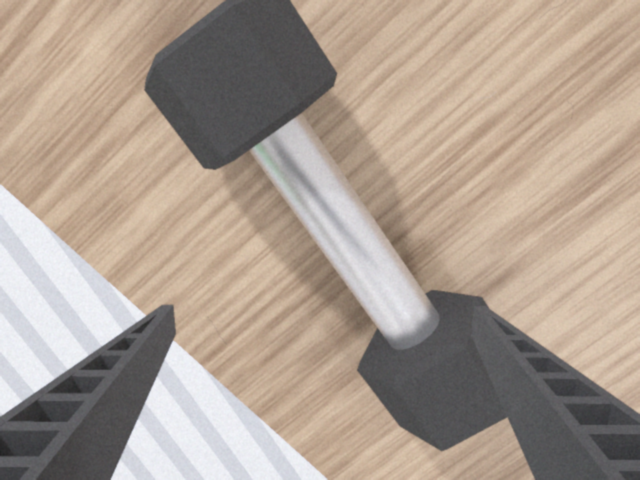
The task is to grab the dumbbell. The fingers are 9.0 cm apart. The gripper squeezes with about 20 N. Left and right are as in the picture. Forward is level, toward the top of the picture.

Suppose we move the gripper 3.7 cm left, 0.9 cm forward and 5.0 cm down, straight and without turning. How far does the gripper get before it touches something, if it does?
About 5.5 cm

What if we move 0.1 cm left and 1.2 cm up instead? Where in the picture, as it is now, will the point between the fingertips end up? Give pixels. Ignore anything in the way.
[319, 340]

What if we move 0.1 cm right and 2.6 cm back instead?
[326, 395]

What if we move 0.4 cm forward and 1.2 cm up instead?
[323, 328]

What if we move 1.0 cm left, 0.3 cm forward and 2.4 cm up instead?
[286, 353]

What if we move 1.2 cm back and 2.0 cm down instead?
[323, 324]

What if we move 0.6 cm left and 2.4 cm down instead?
[305, 288]

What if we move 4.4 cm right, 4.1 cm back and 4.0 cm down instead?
[434, 367]

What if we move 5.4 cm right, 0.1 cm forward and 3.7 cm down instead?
[471, 271]
